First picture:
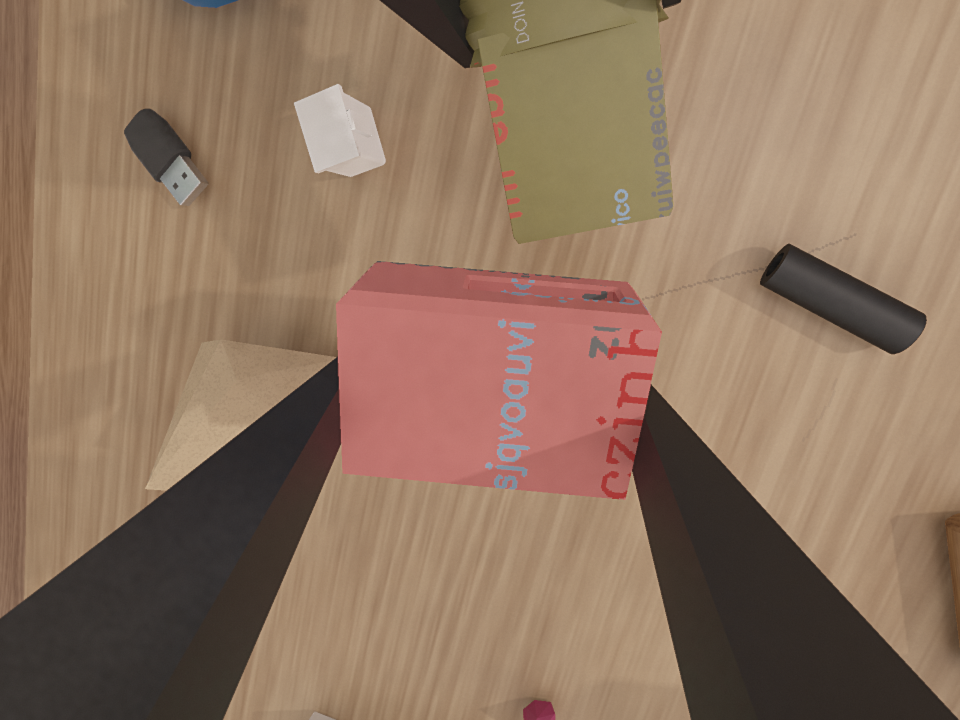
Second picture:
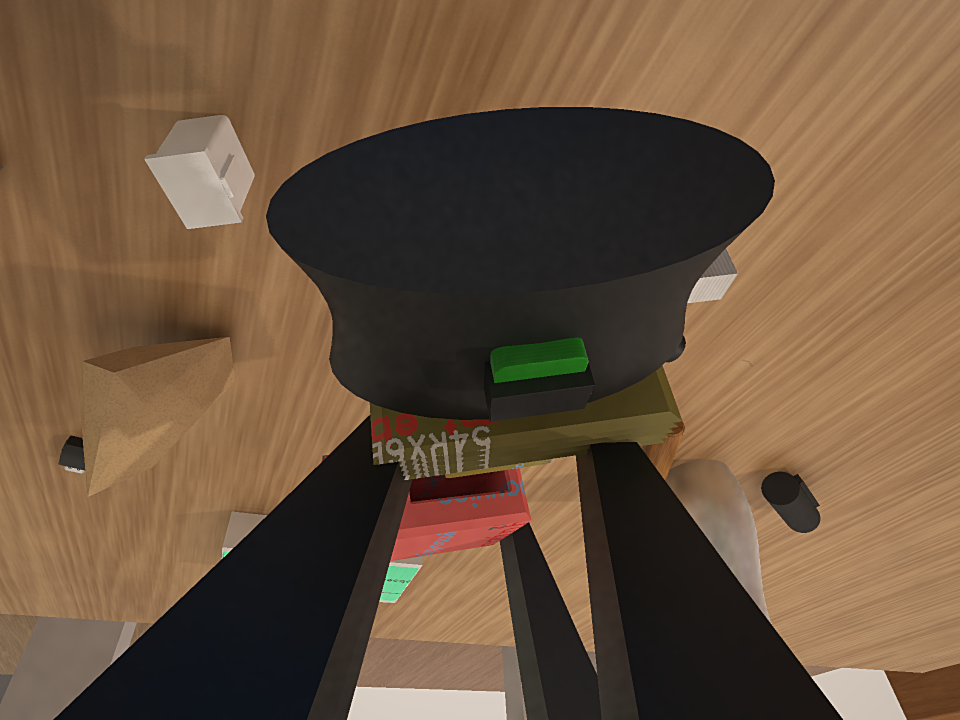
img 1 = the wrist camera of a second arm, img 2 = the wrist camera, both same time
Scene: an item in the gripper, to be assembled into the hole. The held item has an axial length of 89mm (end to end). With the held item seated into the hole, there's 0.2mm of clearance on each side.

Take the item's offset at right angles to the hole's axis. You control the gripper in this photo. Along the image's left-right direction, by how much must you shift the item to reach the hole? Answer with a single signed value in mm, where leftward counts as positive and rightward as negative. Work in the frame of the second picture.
+6.5 mm

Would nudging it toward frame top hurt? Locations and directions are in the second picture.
Yes

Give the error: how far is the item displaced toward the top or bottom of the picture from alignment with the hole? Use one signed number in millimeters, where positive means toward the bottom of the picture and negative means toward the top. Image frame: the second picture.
-3.2 mm

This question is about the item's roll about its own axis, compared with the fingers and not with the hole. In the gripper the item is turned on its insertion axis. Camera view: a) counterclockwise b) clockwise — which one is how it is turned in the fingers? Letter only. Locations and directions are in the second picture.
a

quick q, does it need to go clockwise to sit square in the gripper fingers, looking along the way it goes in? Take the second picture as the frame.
yes

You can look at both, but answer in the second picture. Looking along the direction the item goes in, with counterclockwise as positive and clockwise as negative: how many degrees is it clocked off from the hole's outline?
-3°

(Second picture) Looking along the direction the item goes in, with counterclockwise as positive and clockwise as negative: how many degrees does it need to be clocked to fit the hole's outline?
3°

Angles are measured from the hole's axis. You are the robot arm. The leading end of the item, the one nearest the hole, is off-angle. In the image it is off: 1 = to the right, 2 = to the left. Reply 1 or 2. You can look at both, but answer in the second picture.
1

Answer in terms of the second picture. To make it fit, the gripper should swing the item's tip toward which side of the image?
Left

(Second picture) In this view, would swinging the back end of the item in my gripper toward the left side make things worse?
Yes
